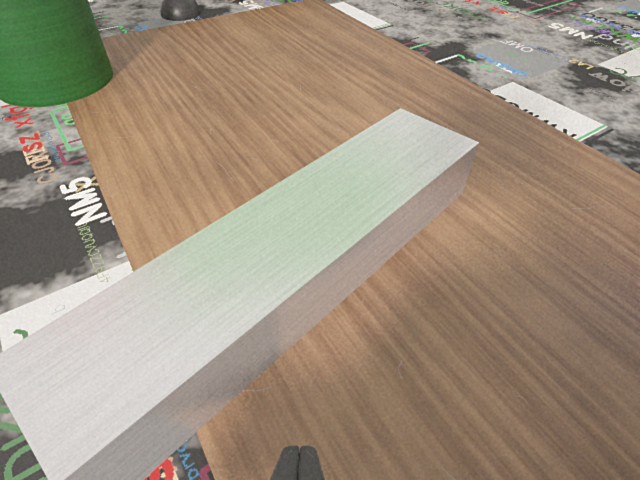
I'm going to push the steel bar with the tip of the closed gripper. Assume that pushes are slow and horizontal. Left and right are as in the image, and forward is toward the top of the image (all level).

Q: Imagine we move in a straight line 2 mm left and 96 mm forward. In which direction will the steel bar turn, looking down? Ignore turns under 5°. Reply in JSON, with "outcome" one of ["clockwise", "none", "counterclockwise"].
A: {"outcome": "none"}
